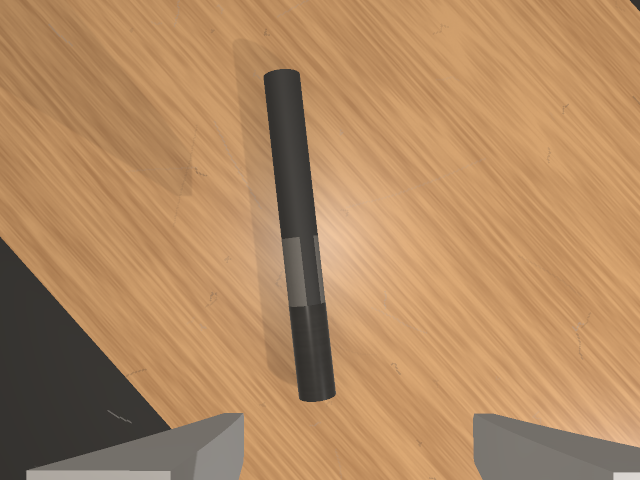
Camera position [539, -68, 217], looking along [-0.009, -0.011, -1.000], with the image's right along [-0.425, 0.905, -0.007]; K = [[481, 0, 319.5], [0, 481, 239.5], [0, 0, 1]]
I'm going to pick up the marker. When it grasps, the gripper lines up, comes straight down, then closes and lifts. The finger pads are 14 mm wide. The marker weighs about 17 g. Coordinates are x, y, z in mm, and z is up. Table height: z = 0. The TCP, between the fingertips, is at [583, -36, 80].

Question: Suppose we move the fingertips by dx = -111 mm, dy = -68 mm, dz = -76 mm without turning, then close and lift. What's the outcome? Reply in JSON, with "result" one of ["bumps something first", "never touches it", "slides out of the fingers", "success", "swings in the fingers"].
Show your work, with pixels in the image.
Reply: Open fingertips: [239, 77] and [385, 76]
Their height above the table: 4 mm
Way in: clear.
The fingers overlap it by 12 mm from their tips.
Width at the pads: 15 mm
Once gripped, the pads press on it head-on.
Weight: about 17 g
Center of mass: [299, 235], 68 mm horizontally from the middle of where it's gripped
The pads can hold that.
Answer: {"result": "success"}

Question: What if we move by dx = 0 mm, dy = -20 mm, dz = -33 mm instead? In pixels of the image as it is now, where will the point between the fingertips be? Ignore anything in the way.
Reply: [300, 375]

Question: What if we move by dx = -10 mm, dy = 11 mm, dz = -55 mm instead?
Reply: [383, 371]
